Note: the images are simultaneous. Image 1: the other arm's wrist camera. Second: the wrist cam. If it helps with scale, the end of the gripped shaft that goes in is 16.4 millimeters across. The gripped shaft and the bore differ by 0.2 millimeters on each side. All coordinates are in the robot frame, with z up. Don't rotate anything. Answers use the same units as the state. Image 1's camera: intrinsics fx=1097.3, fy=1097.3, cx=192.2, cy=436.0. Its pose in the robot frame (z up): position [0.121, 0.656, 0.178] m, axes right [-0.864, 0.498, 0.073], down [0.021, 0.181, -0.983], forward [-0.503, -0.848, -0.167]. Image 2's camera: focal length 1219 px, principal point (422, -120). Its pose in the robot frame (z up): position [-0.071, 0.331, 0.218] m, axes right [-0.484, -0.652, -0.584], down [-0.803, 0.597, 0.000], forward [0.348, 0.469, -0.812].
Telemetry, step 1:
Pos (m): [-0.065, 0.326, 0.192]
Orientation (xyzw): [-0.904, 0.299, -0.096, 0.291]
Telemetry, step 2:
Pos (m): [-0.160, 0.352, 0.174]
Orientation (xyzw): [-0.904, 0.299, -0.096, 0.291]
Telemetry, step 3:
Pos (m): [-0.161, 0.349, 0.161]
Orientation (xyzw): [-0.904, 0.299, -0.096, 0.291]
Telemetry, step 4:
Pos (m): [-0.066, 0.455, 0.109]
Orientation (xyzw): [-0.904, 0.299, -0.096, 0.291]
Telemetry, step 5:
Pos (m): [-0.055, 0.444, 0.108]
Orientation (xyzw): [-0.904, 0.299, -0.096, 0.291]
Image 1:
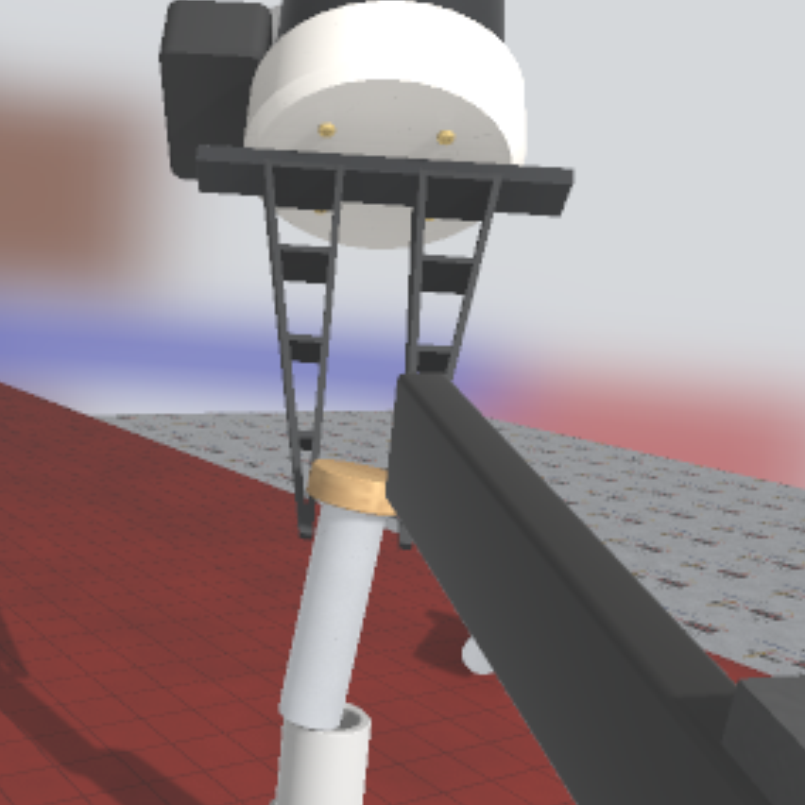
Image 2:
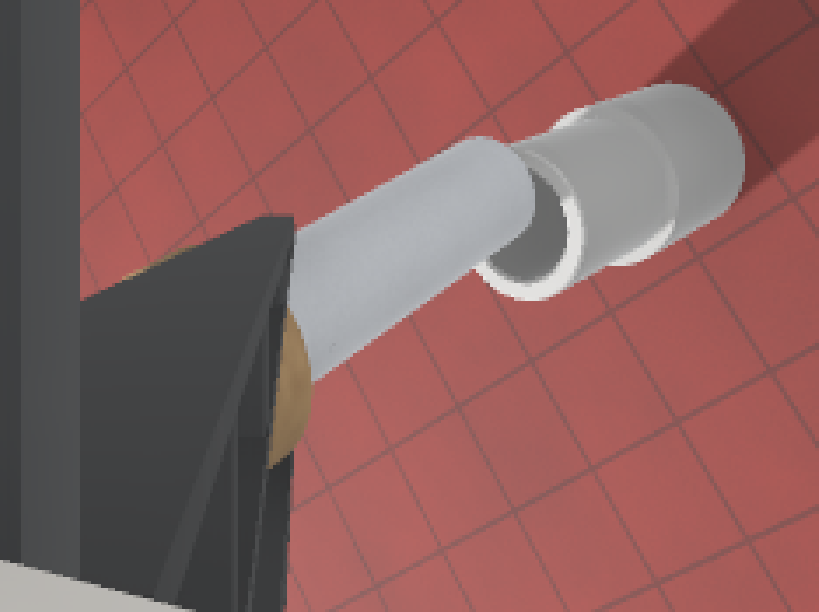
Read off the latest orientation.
[-0.904, 0.299, -0.096, 0.291]
